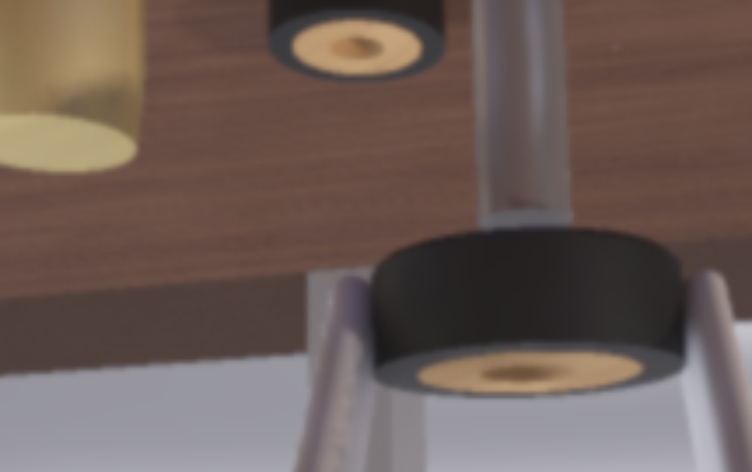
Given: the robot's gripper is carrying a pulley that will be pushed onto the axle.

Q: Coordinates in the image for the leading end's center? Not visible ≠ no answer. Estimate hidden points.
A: (526,267)

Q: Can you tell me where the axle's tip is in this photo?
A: (524,222)

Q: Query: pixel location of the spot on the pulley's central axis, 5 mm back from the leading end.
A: (528,320)

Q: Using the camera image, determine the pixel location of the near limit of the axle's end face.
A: (524,208)

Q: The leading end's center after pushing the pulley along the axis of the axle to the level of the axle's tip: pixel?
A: (524,222)

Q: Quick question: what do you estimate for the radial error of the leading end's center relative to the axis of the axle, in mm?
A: 0.0
